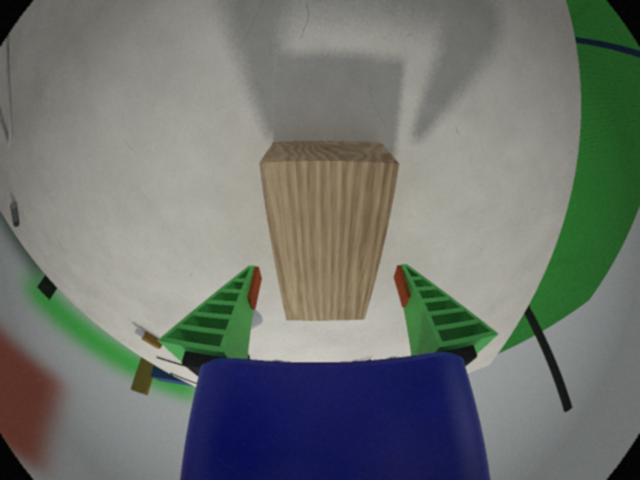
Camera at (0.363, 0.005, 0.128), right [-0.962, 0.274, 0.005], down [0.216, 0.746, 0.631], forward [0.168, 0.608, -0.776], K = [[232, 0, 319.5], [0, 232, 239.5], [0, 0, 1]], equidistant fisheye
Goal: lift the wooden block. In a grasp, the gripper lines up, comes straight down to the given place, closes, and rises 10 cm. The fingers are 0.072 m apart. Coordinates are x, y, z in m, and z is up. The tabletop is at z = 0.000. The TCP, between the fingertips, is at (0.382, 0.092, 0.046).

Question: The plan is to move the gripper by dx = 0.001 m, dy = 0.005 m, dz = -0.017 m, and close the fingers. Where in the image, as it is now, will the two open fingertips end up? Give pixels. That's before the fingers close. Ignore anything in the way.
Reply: (267, 256) and (387, 255)

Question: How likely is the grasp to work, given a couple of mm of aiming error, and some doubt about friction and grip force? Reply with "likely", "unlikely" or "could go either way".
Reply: likely

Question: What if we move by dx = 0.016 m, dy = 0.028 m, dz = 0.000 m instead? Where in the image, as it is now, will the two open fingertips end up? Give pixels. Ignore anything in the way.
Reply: (257, 305) and (371, 305)
